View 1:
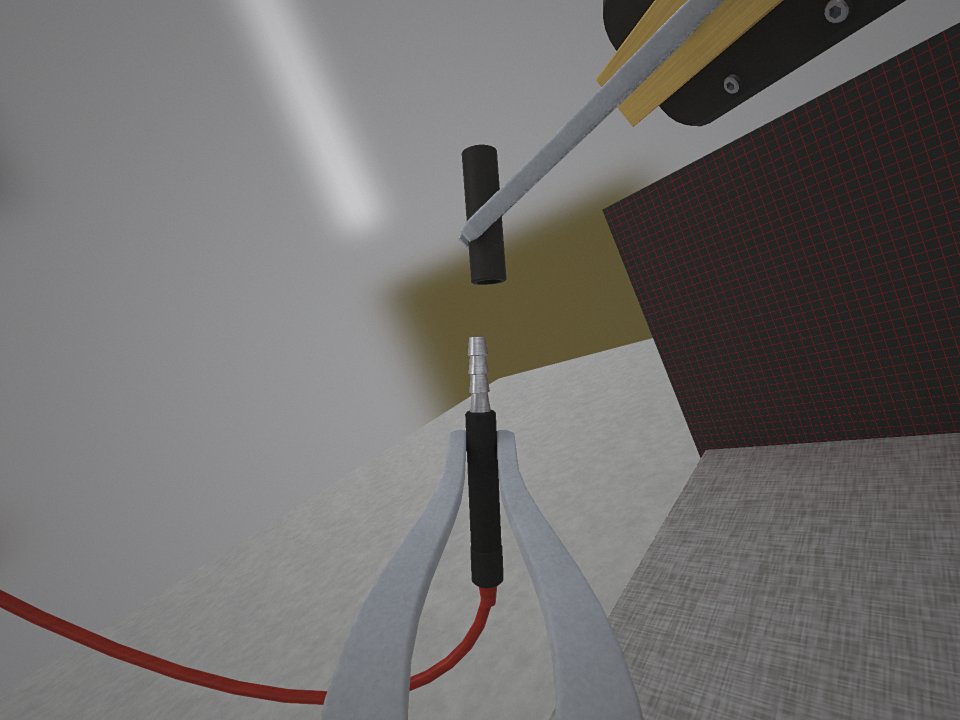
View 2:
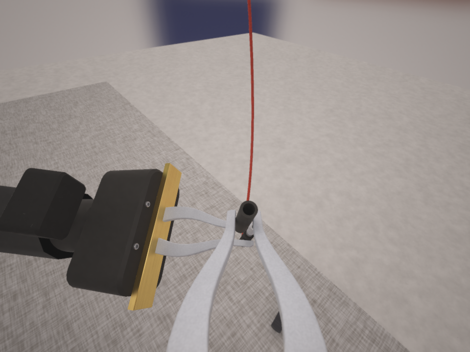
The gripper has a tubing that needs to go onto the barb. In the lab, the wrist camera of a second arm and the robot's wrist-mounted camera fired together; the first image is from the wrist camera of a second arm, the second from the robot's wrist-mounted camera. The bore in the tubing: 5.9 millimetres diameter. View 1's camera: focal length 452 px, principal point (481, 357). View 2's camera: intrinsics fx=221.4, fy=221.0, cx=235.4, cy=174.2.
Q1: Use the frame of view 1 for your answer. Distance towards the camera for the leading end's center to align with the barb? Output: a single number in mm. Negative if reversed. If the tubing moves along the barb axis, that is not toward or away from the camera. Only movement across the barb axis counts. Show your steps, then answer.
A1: View 1: leading end at (488, 281), barb at (477, 337)
View 2: leading end at (240, 225), barb at (253, 226)
Let g be the gap along the axis, d the offset away from view 1's camera, and s the offset to the right in view 1
s ≈ 3.5 mm
In view 1 it looks 13.2 mm out along the axis: 1.0 g - 0.02 d = 13.2
In view 2 it looks -6.7 mm across the axis (right is positive): 0.87 d + 0.5 s = -6.7
Solving: g = 13.0 mm, d = -9.7 mm
Answer: -9.7

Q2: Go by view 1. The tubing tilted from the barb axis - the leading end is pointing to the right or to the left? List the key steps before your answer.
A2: Leading end at (488, 281)
30 mm back along its center line: (479, 158)
If it were straight, that would be at (483, 156)
The difference has a component of 4.0 px to the left
At about 4.14 px/mm, that's 4.0 / 4.14 = 1.0 mm
Its tail end leans asin(1.0 / 30) = 2° that way, so its leading end points to the right
Answer: right

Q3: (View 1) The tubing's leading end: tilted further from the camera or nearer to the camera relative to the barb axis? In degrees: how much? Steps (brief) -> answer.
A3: Leading end at (488, 281)
30 mm back along its center line: (479, 158)
If it were straight, that would be at (483, 156)
The difference has a component of 1.4 px further from the camera
At about 1.73 px/mm, that's 1.4 / 1.73 = 0.8 mm
Its tail end leans asin(0.8 / 30) = 2° that way, so its leading end points nearer to the camera
Answer: 2 degrees nearer

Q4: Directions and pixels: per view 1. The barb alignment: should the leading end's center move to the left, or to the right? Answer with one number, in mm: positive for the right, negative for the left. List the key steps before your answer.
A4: Leading end at (488, 281), barb at (477, 337)
Gap along the axis ≈ 13.0 mm
Pushed straight on, it lands at (491, 335)
Its miss has a component of 13.9 px to the right
Scale that way ≈ 3.94 px/mm
Offset = 13.9 / 3.94 = 3.5 mm
Answer: -3.5
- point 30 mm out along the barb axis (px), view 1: (472, 223)
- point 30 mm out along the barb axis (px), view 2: (262, 214)
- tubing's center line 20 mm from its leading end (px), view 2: (245, 216)
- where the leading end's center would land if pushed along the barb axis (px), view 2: (238, 230)
